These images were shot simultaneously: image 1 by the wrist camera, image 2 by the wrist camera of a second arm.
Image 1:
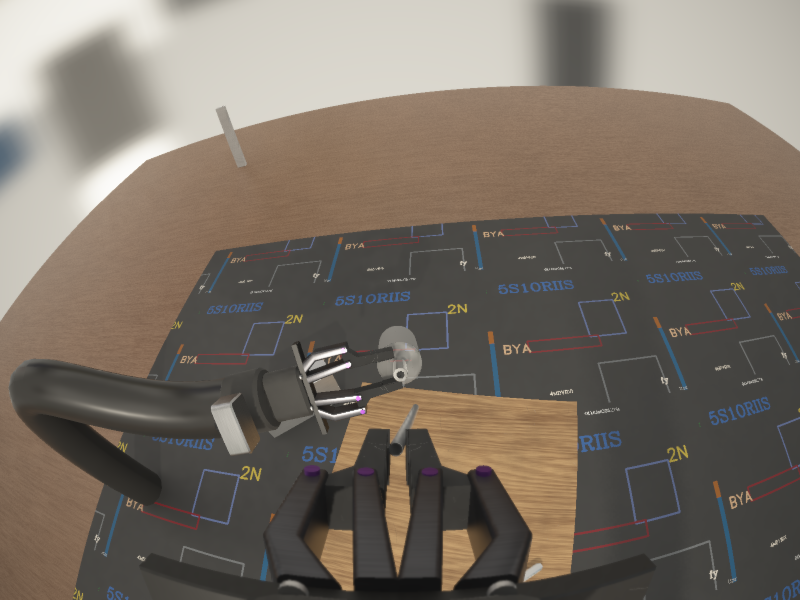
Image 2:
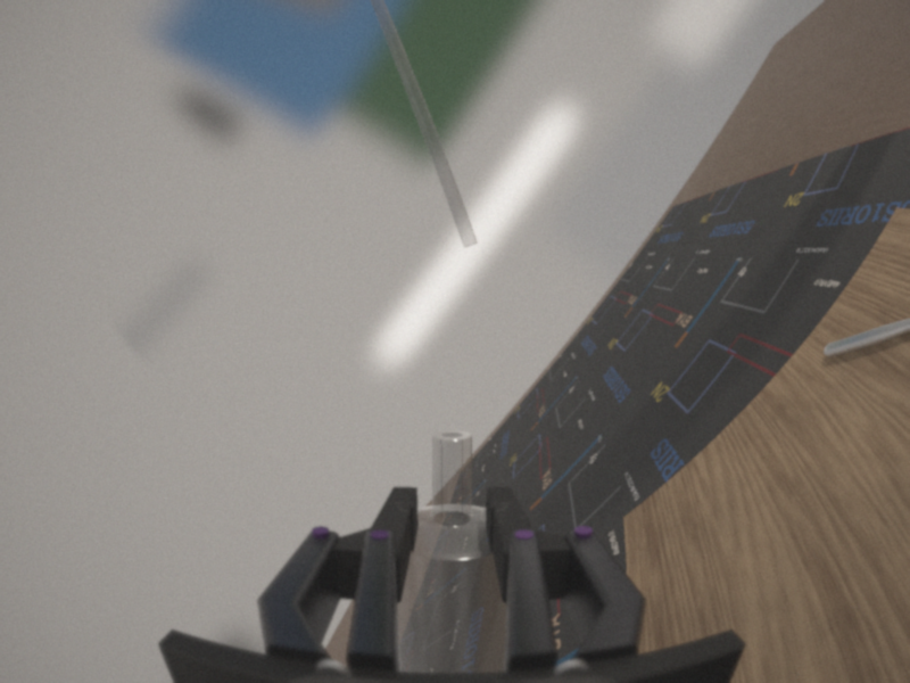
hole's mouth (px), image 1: (400, 374)
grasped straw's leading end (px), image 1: (415, 407)
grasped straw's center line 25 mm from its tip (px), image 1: (413, 411)
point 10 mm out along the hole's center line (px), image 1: (400, 378)
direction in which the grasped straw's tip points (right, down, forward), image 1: [0.09, 0.19, 0.98]
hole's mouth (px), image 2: (451, 434)
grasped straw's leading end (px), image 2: (470, 245)
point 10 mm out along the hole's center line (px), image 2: (451, 405)
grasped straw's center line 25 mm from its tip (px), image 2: (447, 182)
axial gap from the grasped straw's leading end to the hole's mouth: 65 mm
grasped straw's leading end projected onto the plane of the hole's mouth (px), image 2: (470, 429)
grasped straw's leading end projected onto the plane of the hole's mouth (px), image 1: (410, 379)

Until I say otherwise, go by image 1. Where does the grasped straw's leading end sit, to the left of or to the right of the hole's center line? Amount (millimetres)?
9 mm right

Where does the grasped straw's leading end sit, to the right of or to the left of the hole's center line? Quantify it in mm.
9 mm right

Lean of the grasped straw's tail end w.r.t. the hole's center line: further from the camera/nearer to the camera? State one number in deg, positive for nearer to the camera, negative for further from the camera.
18.6

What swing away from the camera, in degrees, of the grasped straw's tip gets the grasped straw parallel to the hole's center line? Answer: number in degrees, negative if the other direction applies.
-18.6

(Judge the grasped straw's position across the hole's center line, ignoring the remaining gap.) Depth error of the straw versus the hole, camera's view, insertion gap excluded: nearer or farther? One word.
farther

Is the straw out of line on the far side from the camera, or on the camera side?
On the far side from the camera, 6 mm.

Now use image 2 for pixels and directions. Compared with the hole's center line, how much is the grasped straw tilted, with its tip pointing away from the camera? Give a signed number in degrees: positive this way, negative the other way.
2.3

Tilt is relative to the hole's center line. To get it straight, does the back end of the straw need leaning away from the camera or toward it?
Away from the camera
